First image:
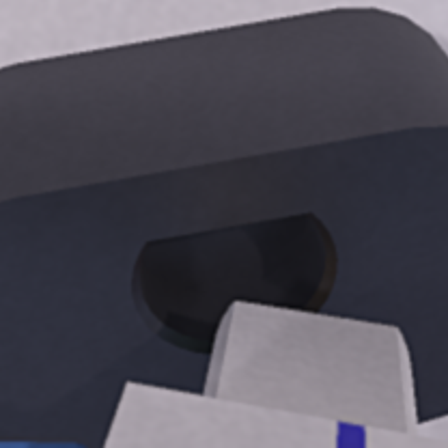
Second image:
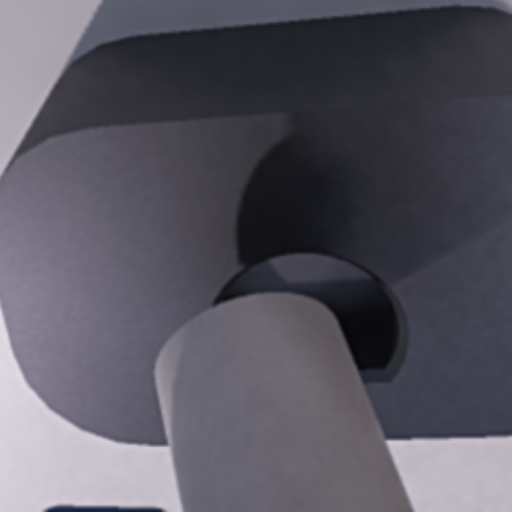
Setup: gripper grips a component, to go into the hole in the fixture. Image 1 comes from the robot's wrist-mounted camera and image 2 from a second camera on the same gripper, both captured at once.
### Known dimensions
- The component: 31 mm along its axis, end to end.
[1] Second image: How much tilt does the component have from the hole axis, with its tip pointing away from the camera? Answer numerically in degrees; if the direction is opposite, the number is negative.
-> -15
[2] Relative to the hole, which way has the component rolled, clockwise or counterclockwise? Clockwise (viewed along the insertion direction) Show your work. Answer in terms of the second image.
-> Across its tip, its midline runs from (155, 371) to (338, 341)
Matched to the hole, that would run from (156, 381) to (338, 331)
So it's rolled about 10° clockwise
Answer: Clockwise
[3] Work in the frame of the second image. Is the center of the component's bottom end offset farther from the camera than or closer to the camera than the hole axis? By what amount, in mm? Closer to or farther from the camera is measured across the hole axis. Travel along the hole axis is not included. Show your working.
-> The second image: tip at (248, 356), hole at (307, 335)
The first image: tip at (310, 364), hole at (235, 277)
Let g be the gap along the axis, d the offset away from the second image's camera, and s the offset to the right in the second image
s ≈ -5.1 mm
In the second image it looks 1.7 mm out along the axis: 0.64 g + 0.77 d + 0.03 s = 1.7
In the first image it looks 8.0 mm out along the axis: 0.7 g - 0.69 d - 0.17 s = 8.0
Solving: g = 6.9 mm, d = -3.3 mm
Answer: Closer, 3.3 mm
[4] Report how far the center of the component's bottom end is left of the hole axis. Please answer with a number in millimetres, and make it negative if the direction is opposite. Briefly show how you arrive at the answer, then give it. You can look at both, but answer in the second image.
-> Tip at (248, 356), hole at (307, 335)
Gap along the axis ≈ 6.9 mm
Pushed straight in, it lands at (252, 303)
Its miss has a component of 55.7 px left
Scale that way ≈ 11.0 px/mm
Offset = 55.7 / 11.0 = 5.1 mm
Answer: 5.1
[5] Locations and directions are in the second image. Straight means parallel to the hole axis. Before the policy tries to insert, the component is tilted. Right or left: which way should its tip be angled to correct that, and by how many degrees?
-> Right, 18 degrees
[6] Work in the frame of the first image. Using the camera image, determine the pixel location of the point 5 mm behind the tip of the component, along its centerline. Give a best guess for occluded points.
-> (308, 402)
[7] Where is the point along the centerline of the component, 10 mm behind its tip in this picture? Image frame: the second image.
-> (282, 469)
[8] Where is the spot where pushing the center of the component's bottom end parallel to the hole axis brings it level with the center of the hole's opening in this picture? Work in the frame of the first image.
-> (289, 301)
